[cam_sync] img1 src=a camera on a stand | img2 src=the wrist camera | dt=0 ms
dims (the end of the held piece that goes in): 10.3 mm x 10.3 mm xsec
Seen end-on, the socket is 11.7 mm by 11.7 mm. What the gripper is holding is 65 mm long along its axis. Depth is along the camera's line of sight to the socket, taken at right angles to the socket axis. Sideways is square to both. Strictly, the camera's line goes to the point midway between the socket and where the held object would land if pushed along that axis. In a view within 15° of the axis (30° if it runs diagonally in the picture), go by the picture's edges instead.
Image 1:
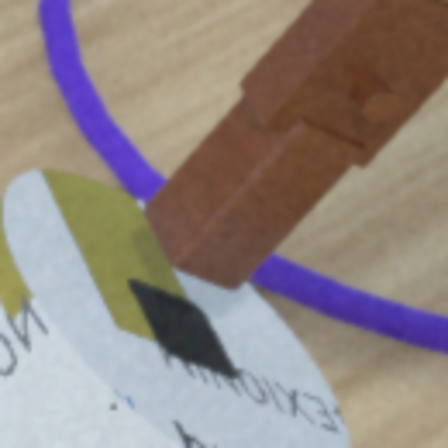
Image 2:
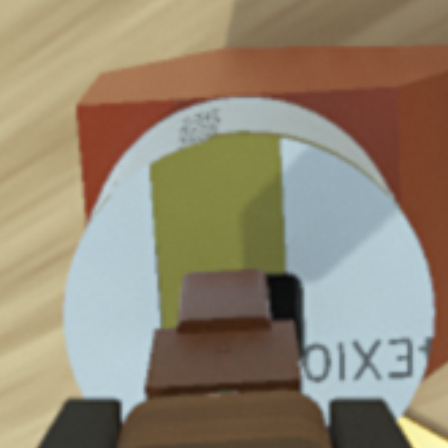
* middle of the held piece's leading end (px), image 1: (187, 250)
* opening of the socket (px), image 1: (182, 328)
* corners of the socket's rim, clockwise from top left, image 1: (125, 276), (200, 306), (240, 381), (163, 351)
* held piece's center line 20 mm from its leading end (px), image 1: (300, 127)
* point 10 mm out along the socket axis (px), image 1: (238, 268)
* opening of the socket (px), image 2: (256, 320)
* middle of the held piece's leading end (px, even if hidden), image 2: (225, 310)
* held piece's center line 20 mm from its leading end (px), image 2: (225, 355)
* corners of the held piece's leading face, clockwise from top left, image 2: (183, 273), (263, 269), (267, 346), (188, 350)
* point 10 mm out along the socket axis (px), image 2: (258, 341)
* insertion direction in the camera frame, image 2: [0.00, -0.32, 0.95]
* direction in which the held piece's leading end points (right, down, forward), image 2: [0.00, -0.32, 0.95]
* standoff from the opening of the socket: 7.6 mm
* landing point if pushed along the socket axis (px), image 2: (225, 295)
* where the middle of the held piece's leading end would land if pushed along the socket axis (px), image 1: (146, 296)

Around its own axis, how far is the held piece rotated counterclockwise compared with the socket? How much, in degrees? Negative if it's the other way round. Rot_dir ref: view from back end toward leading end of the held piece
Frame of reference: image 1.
0

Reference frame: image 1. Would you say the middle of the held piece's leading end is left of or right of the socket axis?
left
